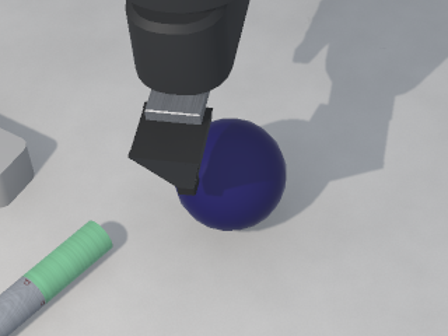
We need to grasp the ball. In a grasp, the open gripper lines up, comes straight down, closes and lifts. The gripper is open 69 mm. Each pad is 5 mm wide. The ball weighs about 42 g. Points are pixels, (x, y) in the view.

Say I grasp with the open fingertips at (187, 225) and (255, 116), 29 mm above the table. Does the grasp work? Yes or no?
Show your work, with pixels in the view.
Way in: clear.
The fingers overlap it by 22 mm from their tips.
Width at the pads: 49 mm
Once gripped, the pads press on it about 10° from head-on.
Weight: about 42 g
Center of mass: (230, 174), 3 mm horizontally from the middle of where it's gripped
The pads can hold that.
Answer: Yes
